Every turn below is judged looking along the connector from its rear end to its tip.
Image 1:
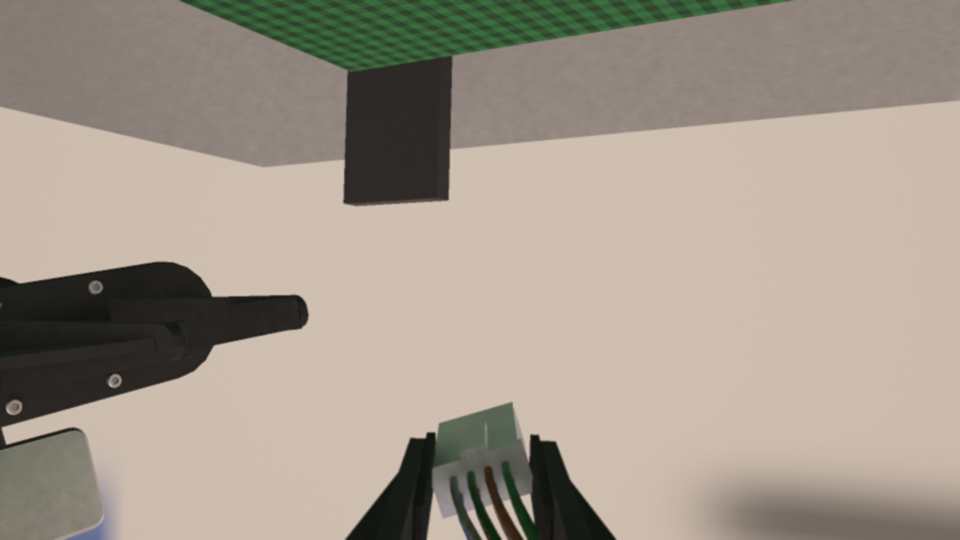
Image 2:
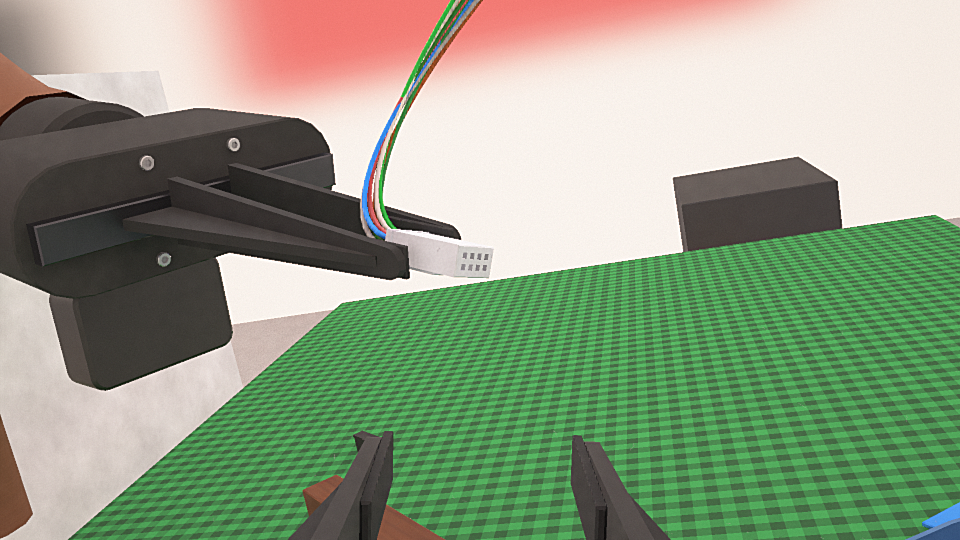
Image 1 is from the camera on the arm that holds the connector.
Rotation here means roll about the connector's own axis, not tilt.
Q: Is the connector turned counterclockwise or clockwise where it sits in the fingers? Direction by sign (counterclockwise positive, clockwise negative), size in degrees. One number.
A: 18
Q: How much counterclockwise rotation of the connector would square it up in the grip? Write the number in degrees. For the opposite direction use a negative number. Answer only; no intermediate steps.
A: -18
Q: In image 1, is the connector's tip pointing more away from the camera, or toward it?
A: away
